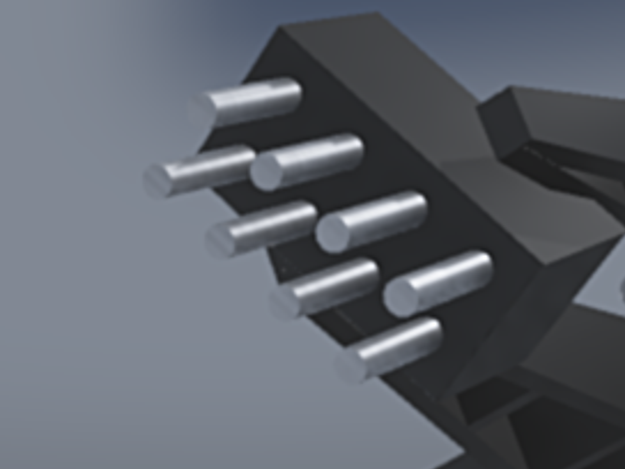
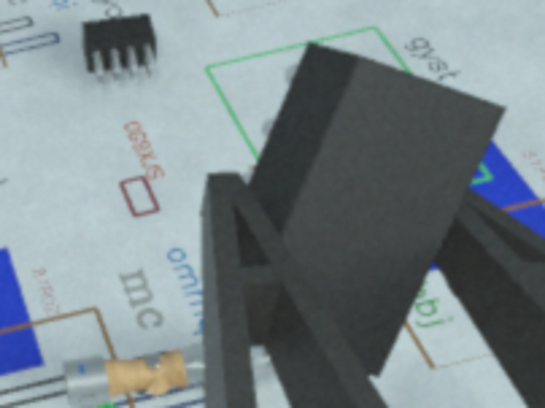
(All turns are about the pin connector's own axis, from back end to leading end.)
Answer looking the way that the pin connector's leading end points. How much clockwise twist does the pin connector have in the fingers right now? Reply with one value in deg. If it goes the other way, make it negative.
19.5

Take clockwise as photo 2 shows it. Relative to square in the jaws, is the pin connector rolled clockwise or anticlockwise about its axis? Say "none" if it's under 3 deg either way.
clockwise

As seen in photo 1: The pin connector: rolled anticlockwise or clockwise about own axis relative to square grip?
anticlockwise
